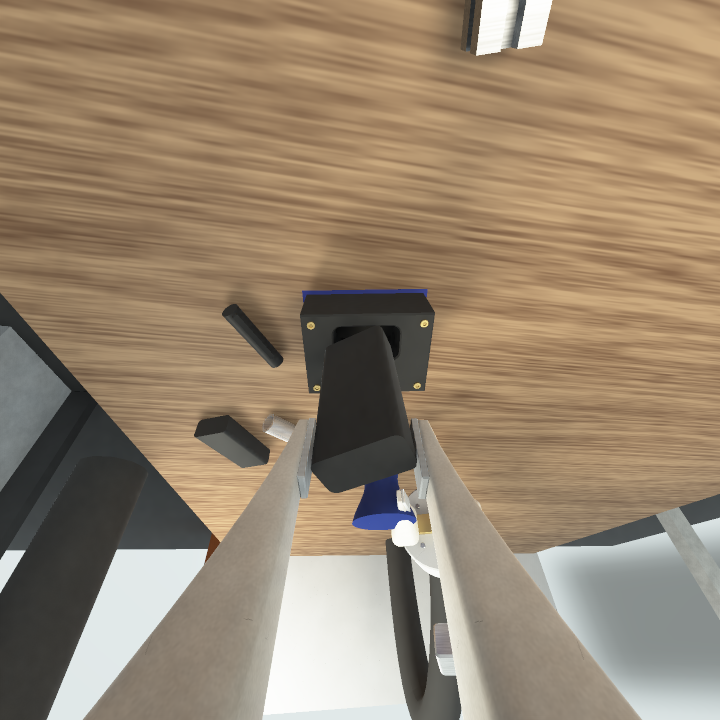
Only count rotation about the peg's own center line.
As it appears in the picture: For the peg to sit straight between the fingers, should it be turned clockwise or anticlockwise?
Clockwise

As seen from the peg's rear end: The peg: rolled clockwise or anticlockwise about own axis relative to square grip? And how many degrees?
Anticlockwise, 25 deg

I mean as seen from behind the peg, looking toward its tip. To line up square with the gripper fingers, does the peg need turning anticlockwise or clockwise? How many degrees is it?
Clockwise, 25 deg
